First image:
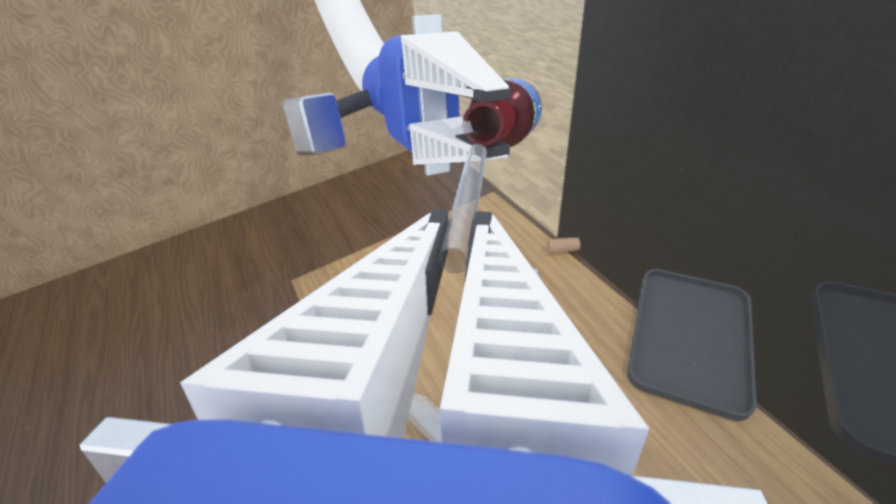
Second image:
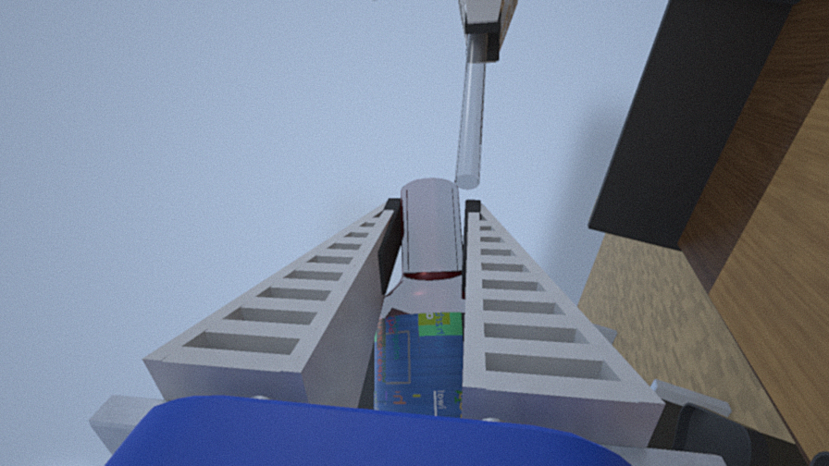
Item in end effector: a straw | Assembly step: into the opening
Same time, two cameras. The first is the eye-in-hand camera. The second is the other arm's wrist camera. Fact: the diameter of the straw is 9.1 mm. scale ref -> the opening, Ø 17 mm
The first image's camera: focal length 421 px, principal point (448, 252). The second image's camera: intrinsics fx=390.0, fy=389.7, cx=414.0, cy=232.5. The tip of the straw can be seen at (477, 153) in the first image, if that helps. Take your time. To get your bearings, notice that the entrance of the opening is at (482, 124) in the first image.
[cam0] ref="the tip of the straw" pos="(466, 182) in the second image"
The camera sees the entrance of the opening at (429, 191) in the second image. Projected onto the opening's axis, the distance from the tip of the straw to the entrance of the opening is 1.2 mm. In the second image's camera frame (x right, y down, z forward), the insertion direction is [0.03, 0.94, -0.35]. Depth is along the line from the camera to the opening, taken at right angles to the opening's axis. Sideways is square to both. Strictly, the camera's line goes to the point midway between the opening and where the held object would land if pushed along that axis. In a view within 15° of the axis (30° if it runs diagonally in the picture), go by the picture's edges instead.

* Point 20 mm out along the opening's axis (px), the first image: (472, 129)
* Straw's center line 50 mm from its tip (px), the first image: (469, 191)
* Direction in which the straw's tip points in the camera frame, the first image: [0.13, -0.51, 0.85]
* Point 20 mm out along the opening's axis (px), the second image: (427, 144)
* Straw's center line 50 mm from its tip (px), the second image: (474, 86)
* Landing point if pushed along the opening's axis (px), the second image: (467, 185)
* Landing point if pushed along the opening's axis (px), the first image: (478, 152)
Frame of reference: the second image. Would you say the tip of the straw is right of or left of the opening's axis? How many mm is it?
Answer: Right, 13.7 mm
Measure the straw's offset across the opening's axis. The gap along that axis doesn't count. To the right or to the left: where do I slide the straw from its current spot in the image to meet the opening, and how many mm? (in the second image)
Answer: To the left, 13.7 mm
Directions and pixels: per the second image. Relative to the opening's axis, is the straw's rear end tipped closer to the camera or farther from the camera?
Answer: Farther
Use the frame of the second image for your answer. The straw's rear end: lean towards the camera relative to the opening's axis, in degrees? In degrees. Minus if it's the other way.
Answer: -10
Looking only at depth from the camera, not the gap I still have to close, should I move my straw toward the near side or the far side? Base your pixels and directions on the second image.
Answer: Toward the far side.
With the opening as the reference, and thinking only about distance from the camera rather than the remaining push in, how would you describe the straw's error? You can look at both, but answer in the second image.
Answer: Closer to the camera than the target
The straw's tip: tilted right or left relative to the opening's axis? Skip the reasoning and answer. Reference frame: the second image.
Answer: Left
